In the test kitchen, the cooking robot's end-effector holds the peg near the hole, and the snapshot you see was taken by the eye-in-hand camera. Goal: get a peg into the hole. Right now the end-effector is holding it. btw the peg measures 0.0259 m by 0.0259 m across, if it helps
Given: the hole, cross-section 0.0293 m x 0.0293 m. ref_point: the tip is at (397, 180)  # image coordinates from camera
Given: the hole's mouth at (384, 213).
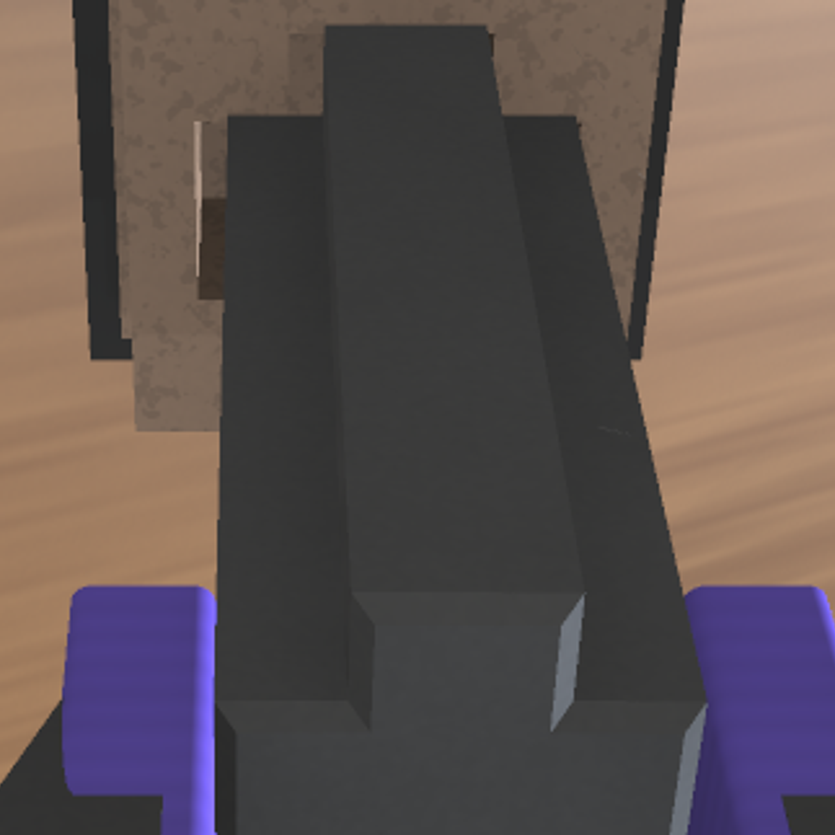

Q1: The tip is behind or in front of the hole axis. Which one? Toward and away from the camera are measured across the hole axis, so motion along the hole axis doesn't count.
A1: in front
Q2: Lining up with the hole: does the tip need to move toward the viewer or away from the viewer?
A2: away
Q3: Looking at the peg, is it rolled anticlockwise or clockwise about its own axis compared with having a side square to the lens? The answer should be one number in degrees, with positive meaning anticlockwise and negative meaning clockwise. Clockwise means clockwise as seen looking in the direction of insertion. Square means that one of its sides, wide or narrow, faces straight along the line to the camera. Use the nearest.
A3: -7
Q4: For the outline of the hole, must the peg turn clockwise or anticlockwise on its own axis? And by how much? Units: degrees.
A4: 0 degrees
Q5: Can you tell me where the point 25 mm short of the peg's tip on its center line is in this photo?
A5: (413, 350)
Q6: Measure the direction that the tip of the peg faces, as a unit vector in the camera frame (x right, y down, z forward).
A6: [0.00, -0.64, 0.77]
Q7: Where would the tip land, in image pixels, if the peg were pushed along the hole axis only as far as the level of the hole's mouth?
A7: (396, 170)
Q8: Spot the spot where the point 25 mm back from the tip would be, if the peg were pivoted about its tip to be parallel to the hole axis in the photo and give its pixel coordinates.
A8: (414, 350)
